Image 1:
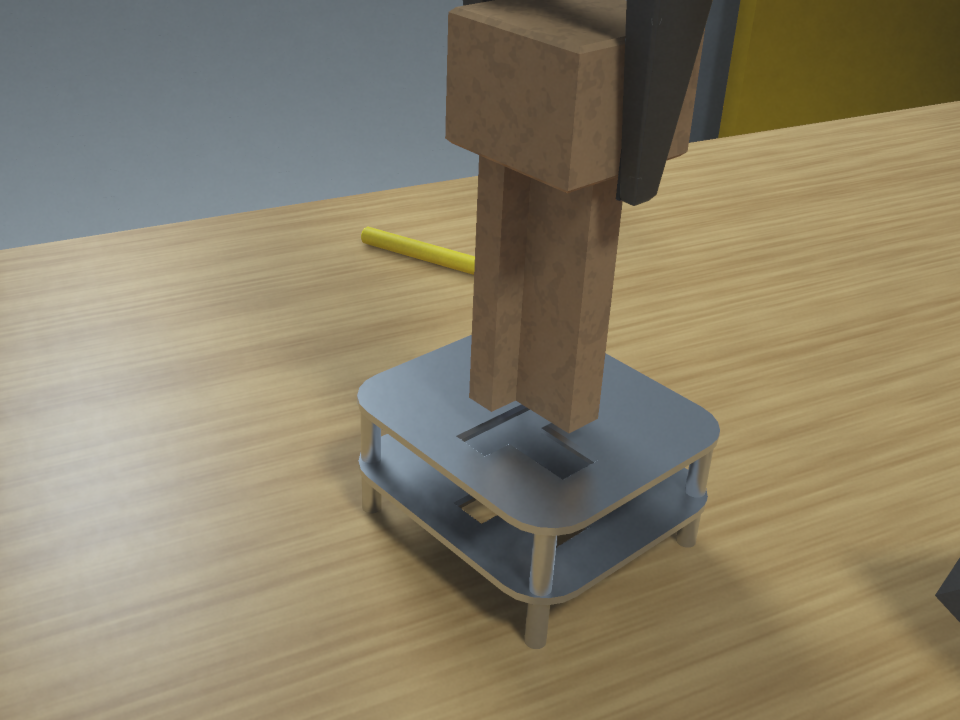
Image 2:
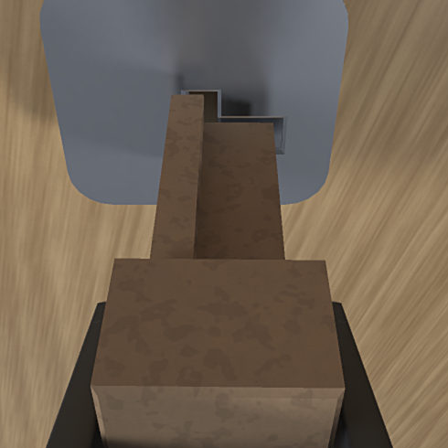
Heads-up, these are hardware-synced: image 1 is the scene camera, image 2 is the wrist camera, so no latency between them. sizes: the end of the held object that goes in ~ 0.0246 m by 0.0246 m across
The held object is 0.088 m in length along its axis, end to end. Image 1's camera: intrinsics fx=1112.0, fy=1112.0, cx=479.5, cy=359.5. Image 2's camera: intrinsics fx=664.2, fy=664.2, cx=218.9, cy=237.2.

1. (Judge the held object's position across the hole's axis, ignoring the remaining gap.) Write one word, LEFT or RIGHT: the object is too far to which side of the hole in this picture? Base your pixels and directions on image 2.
LEFT

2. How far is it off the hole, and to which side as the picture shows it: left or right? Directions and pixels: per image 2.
3 mm to the left

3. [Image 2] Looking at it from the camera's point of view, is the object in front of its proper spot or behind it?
front

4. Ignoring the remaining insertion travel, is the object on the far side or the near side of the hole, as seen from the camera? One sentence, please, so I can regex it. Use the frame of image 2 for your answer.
It is on the near side.

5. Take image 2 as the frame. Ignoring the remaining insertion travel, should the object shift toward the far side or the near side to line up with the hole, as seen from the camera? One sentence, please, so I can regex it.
It should shift toward the far side.
